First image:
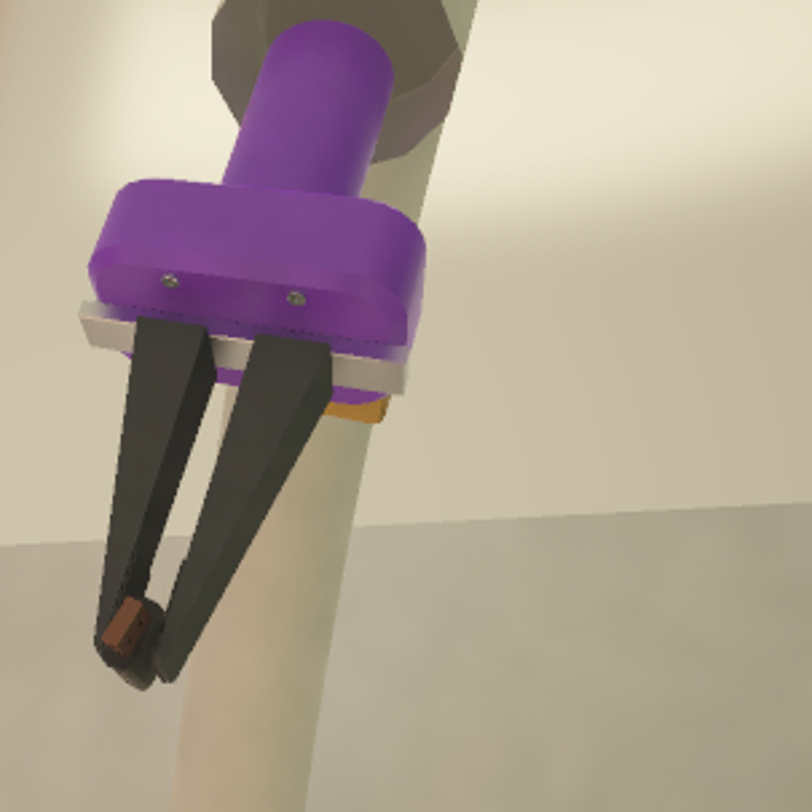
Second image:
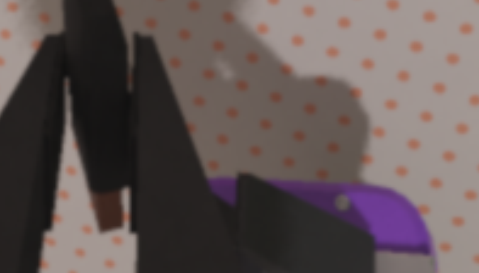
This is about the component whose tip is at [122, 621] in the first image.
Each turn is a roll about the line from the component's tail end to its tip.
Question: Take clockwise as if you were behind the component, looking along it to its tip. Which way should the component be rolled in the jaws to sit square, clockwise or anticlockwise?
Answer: Clockwise
